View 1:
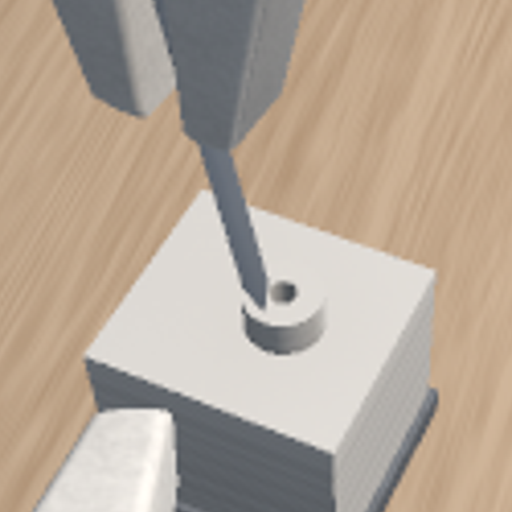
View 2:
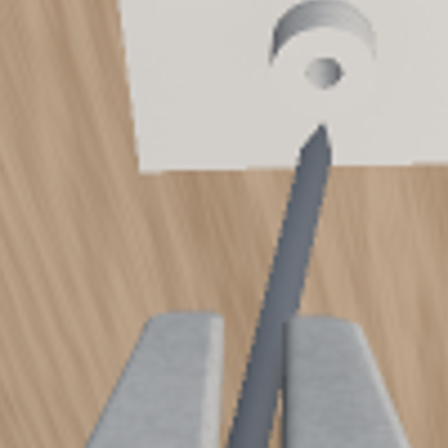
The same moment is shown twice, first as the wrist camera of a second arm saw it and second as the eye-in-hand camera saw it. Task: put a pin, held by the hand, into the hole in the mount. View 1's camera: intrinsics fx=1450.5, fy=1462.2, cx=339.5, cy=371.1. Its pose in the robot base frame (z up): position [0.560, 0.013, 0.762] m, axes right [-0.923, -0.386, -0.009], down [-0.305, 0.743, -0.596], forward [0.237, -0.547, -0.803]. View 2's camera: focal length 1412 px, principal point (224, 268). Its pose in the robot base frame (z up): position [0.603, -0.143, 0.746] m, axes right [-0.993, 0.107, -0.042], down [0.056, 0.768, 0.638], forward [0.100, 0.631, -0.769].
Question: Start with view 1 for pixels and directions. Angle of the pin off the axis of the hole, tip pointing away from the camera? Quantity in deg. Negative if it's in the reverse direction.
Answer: -3

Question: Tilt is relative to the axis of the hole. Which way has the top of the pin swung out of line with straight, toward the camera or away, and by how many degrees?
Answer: Away from the camera, 3°

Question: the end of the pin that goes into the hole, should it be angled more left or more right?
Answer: left

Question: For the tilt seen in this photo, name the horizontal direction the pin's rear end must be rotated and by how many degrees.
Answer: Right, 8°

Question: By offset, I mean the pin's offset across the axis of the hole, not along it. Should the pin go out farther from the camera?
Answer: Yes

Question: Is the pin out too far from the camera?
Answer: No
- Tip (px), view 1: (263, 309)
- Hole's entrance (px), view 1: (282, 292)
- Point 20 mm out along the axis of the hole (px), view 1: (274, 161)
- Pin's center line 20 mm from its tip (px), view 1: (221, 172)
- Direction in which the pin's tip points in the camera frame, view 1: [0.16, 0.62, 0.77]
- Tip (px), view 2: (323, 125)
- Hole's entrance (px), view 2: (323, 73)
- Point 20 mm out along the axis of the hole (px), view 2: (327, 212)
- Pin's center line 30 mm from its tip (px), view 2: (266, 365)
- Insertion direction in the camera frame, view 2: [0.04, -0.64, 0.77]
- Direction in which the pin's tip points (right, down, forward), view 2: [0.19, -0.66, 0.73]
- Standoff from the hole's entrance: 1.8 mm
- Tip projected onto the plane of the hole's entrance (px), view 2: (322, 114)
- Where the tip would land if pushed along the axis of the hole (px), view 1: (263, 320)
